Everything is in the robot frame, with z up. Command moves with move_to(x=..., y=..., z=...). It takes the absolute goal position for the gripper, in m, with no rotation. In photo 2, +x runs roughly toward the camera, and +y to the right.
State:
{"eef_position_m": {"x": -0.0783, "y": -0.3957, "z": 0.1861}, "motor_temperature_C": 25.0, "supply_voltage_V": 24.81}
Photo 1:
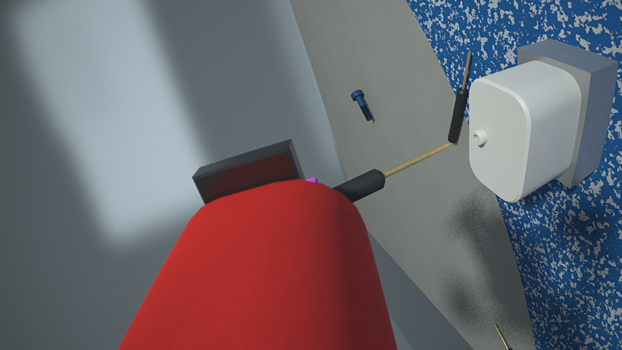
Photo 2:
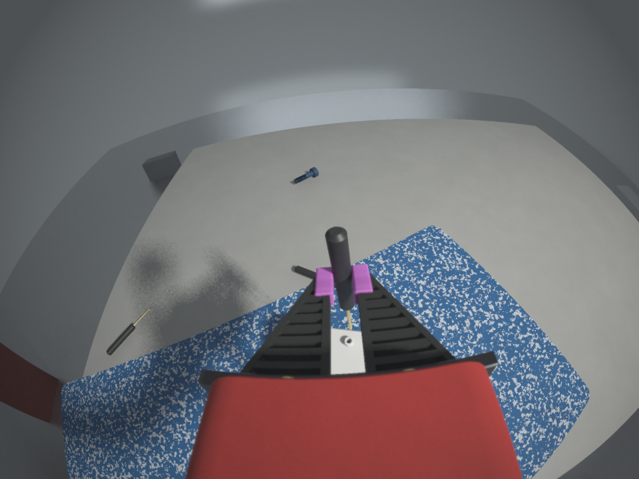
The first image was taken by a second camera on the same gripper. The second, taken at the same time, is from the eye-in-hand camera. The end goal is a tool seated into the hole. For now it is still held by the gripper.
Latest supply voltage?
24.81 V
